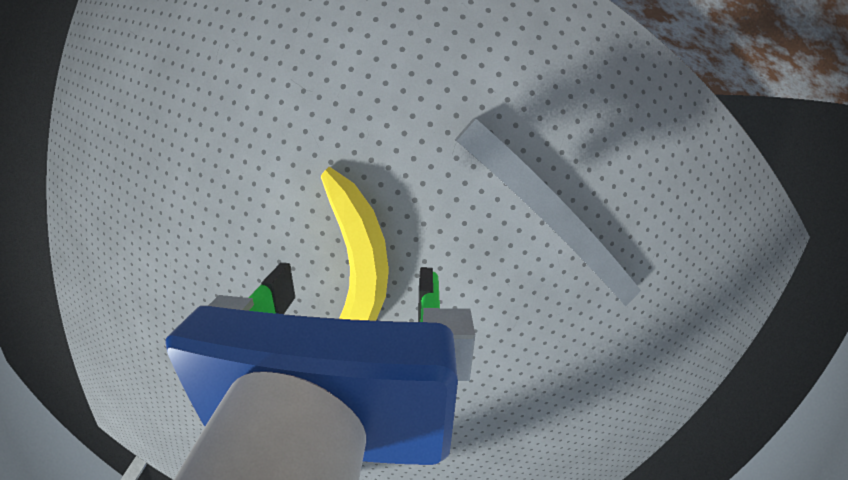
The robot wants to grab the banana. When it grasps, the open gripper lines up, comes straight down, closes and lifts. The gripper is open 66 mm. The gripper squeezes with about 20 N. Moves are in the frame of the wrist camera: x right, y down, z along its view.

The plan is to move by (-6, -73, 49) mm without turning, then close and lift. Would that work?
No
